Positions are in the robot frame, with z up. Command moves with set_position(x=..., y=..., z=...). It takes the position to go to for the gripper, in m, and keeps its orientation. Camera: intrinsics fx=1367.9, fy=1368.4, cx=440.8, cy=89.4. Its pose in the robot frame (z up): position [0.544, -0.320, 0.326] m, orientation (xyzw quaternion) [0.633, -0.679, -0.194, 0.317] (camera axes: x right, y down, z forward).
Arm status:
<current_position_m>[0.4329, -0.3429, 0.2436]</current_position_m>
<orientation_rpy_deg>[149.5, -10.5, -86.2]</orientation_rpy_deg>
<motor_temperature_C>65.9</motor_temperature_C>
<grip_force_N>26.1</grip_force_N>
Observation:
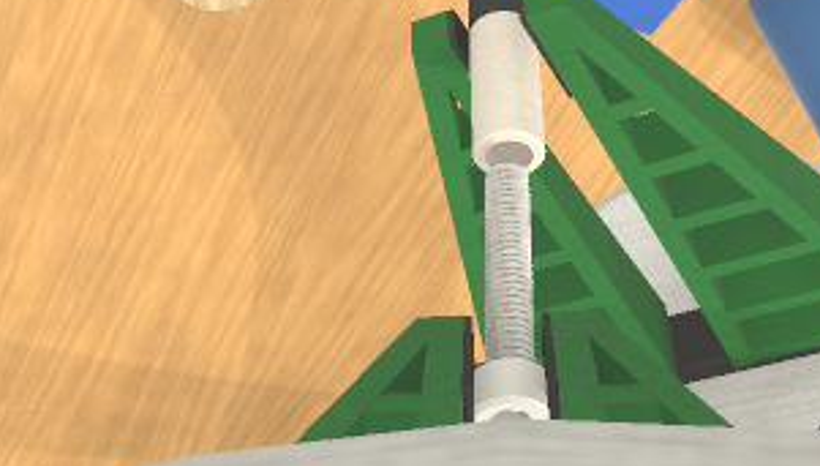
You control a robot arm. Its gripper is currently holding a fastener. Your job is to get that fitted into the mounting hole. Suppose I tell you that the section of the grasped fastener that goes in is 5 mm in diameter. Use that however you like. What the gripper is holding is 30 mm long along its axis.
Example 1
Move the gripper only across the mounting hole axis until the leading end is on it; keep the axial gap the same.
set_position(x=0.4338, y=-0.3432, z=0.2437)
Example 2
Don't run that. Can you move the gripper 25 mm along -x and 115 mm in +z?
set_position(x=0.4079, y=-0.3429, z=0.3586)
